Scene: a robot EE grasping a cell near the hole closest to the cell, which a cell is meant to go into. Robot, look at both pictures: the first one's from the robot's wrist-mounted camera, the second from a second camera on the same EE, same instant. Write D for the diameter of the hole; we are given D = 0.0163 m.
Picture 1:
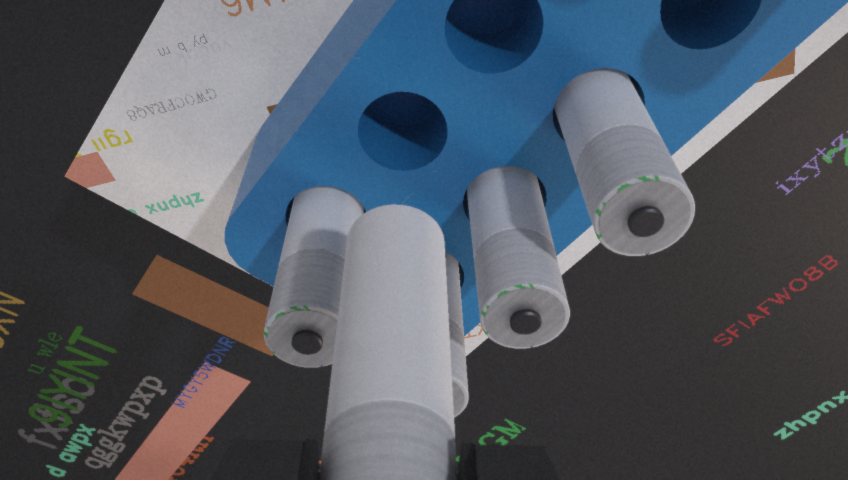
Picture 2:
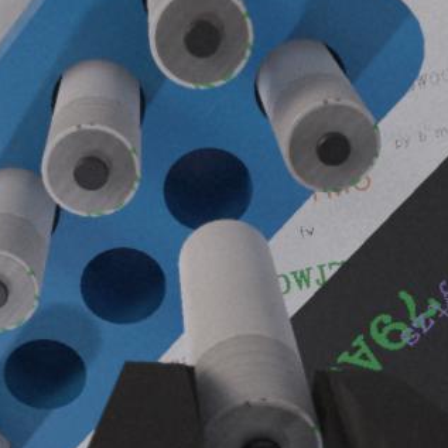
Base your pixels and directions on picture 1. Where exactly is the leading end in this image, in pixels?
(395, 242)
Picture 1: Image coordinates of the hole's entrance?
(402, 132)
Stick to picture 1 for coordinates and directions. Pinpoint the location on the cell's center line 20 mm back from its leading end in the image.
(392, 340)
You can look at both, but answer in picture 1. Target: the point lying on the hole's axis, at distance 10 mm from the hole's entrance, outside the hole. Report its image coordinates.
(402, 161)
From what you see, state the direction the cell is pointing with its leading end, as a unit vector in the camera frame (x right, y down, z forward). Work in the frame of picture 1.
[-0.01, -0.61, 0.79]
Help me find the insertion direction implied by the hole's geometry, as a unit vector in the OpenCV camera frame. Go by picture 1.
[-0.01, -0.61, 0.79]
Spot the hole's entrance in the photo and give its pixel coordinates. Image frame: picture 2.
(208, 190)
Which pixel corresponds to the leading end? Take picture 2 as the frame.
(225, 261)
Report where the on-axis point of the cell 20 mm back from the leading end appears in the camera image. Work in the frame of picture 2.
(236, 324)
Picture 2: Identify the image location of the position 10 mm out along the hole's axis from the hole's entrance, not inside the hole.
(211, 211)
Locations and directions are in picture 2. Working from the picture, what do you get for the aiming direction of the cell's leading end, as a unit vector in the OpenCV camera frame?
[-0.06, -0.47, 0.88]
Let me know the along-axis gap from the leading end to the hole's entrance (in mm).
31.5
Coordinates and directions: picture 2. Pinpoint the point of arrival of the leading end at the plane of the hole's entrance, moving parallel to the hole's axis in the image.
(211, 187)
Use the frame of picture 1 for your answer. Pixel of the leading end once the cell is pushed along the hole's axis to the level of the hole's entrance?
(399, 136)
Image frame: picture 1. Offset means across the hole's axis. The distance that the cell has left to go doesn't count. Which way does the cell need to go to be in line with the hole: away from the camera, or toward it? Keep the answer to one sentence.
It needs to go toward the camera.
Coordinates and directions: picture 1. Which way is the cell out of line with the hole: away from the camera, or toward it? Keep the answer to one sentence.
It is out of line away from the camera.
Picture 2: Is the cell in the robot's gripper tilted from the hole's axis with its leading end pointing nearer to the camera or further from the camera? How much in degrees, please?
0°
